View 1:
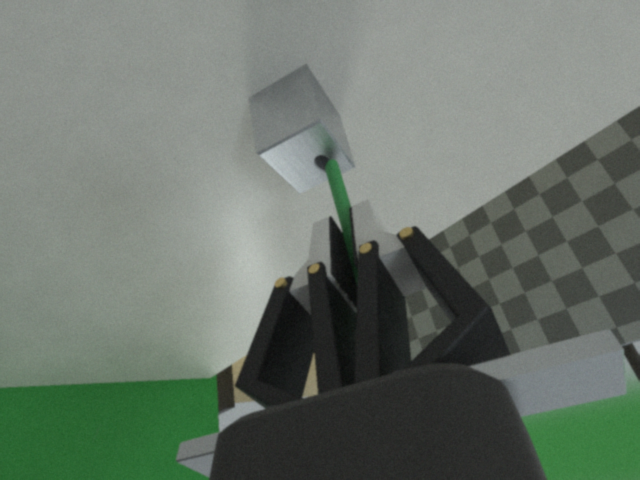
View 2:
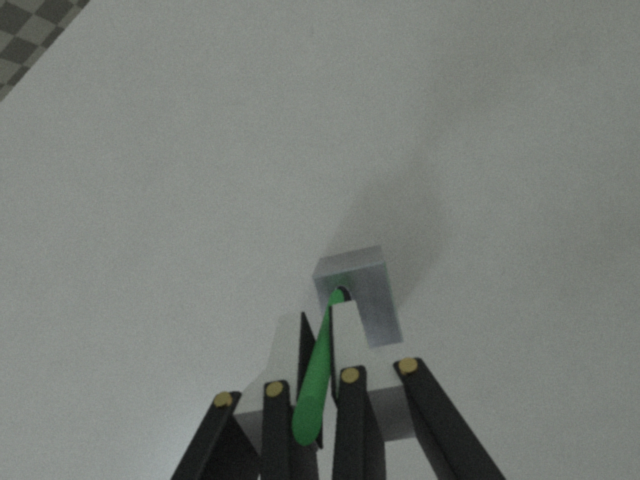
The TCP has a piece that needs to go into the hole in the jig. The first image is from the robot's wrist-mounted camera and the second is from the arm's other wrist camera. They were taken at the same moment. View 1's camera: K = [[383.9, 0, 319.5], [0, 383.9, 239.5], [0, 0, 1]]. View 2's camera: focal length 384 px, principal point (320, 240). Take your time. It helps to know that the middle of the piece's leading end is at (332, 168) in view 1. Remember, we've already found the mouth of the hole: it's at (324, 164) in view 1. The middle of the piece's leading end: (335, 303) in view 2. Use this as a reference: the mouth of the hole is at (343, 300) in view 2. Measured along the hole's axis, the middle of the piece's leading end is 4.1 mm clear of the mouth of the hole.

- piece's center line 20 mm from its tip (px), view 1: (341, 201)
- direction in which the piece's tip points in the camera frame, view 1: [-0.20, -0.85, 0.49]
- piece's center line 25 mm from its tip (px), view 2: (330, 325)
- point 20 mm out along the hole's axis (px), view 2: (341, 316)
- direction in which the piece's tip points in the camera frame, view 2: [0.12, -0.18, 0.98]
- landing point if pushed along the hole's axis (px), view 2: (336, 300)
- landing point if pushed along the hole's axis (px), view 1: (330, 162)
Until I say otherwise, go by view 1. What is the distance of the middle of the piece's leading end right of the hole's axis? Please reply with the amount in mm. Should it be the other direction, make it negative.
3
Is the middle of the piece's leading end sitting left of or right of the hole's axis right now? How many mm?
right, 3 mm
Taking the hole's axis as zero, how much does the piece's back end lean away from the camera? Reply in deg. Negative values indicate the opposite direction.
0
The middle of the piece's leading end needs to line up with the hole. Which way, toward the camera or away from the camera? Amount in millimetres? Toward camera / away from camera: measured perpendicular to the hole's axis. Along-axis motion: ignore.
0 mm
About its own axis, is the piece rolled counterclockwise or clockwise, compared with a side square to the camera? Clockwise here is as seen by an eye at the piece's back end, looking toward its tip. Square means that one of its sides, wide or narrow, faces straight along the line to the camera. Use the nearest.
clockwise
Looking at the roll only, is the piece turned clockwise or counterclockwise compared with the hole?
clockwise
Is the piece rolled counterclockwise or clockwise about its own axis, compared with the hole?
clockwise
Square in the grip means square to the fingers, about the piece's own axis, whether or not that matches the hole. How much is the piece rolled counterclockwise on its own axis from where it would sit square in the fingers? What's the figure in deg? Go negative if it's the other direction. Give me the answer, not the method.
-24
